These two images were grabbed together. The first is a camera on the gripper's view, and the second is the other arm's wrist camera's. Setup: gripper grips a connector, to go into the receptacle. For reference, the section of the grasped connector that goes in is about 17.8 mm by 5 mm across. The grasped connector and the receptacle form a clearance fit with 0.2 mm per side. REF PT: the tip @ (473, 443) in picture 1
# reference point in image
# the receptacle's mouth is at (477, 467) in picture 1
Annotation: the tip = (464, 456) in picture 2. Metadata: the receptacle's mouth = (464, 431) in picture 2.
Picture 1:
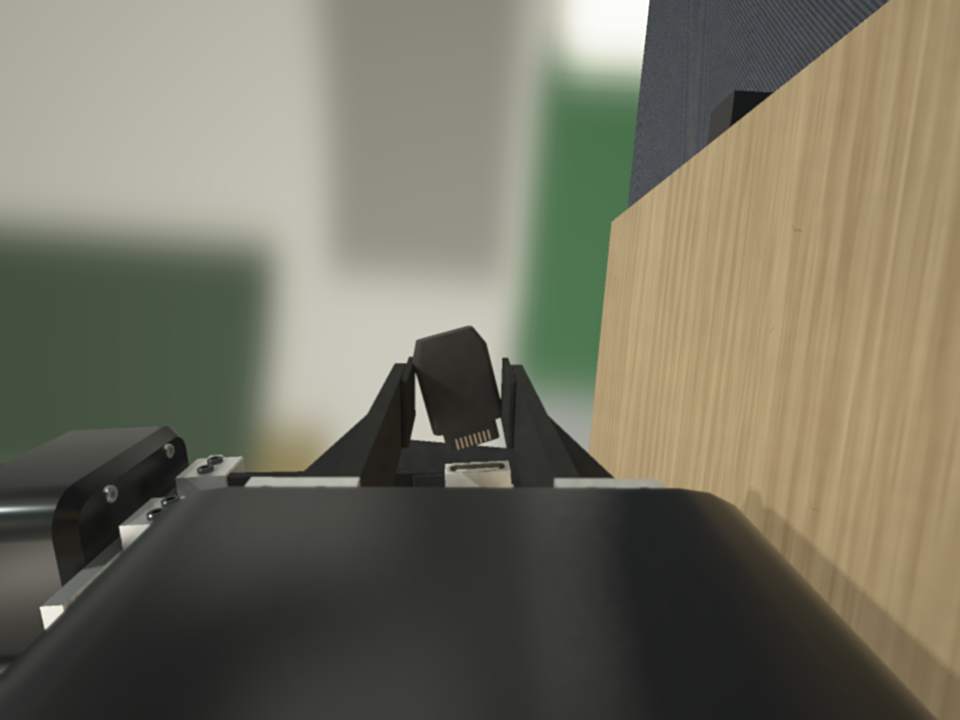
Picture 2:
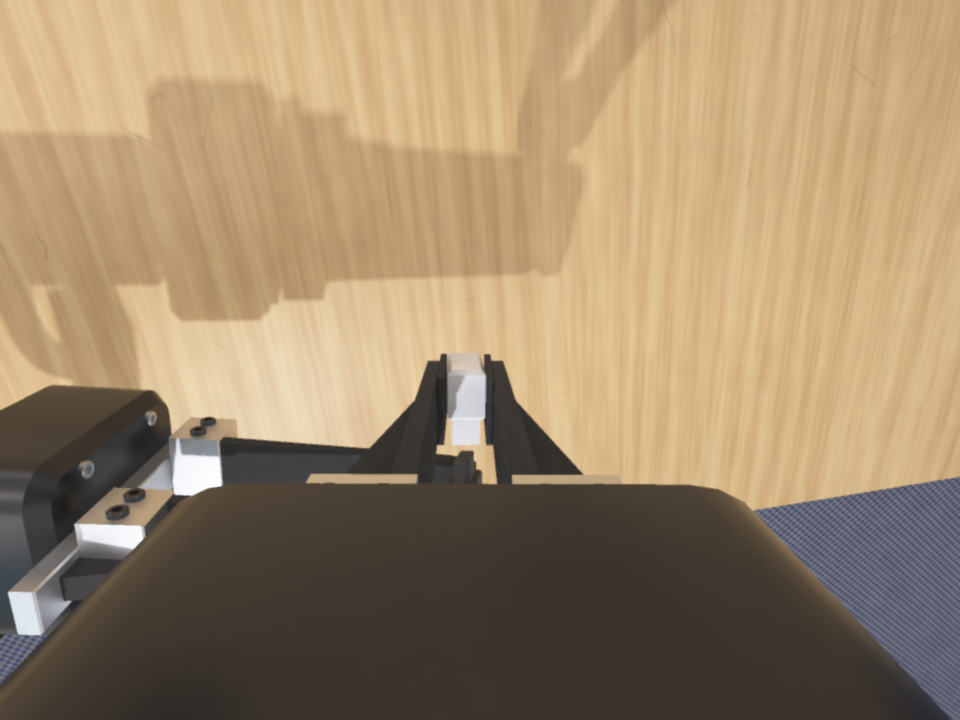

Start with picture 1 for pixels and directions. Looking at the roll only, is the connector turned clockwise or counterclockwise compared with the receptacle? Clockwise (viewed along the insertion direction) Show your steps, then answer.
Across its tip, its midline runs from (447, 451) to (499, 435)
Matched to the receptacle, that would run from (447, 450) to (500, 437)
So it's rolled about 9° counterclockwise
Answer: Counterclockwise
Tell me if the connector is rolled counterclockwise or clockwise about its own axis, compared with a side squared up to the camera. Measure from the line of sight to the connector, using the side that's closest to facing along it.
Counterclockwise
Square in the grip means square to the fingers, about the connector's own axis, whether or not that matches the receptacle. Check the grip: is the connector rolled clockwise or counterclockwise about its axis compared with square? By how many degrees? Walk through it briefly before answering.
Across its tip, its midline runs from (447, 451) to (499, 435)
Square in the fingers, that would run from (447, 450) to (500, 437)
So it's rolled about 9° counterclockwise
Answer: 9° counterclockwise
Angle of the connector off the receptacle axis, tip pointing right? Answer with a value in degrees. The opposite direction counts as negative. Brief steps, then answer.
Tip at (473, 443)
30 mm back along its center line: (450, 356)
If it were straight, that would be at (468, 353)
The difference has a component of 18.8 px left
At about 3.17 px/mm, that's 18.8 / 3.17 = 5.9 mm
Its back end leans asin(5.9 / 30) = 11° that way, so its tip points right
Answer: 11
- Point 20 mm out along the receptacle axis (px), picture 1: (474, 409)
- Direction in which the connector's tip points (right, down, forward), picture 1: [0.25, 0.95, 0.19]
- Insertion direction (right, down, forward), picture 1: [0.05, 0.98, 0.21]
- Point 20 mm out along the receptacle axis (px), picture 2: (464, 487)
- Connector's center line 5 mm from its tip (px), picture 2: (464, 471)
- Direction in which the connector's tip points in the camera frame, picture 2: [-0.01, -1.00, -0.06]
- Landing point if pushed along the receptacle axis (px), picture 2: (464, 432)
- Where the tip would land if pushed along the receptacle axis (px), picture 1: (474, 467)
